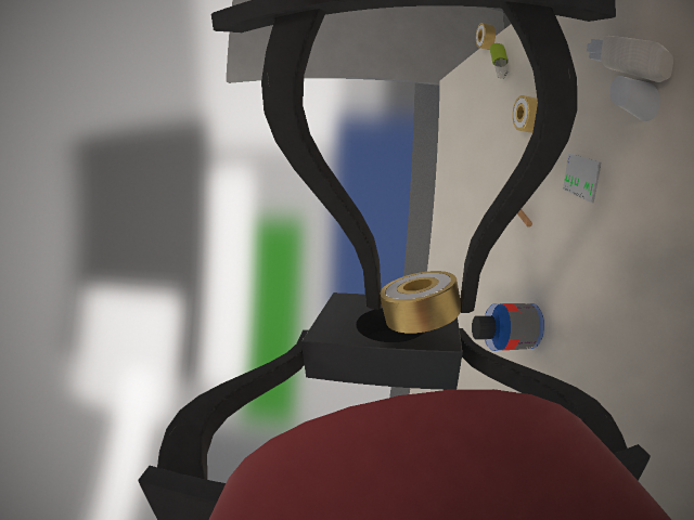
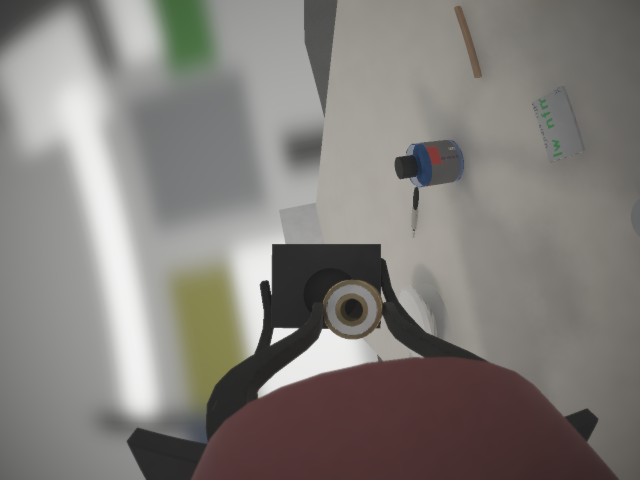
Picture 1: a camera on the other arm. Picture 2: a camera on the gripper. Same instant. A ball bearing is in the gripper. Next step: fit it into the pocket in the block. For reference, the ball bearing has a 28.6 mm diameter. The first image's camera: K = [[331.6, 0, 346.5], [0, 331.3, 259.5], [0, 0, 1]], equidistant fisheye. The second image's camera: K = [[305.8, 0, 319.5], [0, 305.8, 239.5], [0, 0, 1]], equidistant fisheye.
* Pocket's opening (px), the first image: [391, 323]
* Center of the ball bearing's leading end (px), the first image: [423, 313]
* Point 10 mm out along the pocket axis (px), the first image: [392, 300]
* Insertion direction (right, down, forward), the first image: [0.05, 0.95, 0.31]
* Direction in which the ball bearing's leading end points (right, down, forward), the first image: [0.26, 0.94, 0.22]
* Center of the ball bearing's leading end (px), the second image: [355, 308]
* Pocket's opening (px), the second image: [330, 295]
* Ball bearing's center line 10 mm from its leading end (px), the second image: [352, 309]
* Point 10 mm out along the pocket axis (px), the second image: [330, 296]
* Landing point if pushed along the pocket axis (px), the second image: [354, 306]
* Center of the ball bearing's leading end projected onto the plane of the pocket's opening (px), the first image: [422, 332]

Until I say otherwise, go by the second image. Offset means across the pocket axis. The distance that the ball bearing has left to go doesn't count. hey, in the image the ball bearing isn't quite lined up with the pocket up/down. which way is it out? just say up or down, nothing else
down

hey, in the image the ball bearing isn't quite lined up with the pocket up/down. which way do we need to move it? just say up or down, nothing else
up

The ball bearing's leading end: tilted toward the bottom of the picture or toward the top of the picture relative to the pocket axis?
Down

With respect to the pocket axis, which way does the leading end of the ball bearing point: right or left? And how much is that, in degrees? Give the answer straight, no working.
Right, 13 degrees
